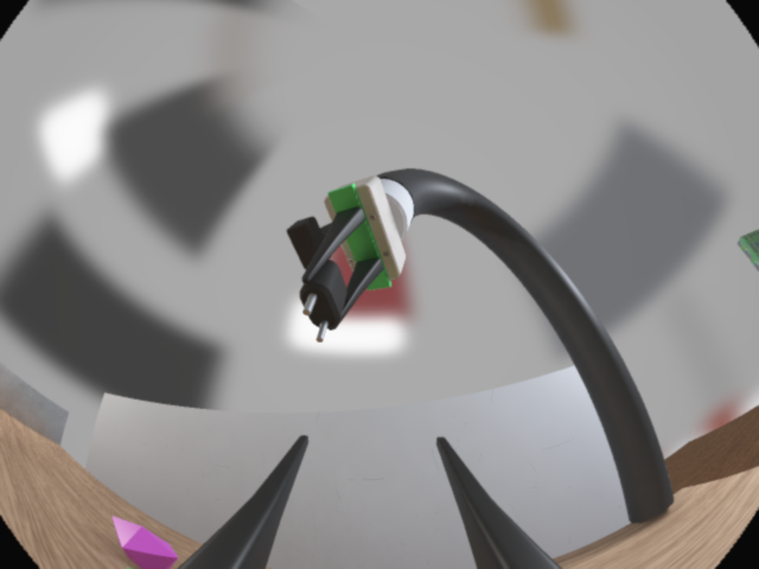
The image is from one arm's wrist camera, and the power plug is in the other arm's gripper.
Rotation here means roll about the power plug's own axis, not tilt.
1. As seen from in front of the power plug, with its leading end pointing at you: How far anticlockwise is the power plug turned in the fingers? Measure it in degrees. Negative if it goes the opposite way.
-5
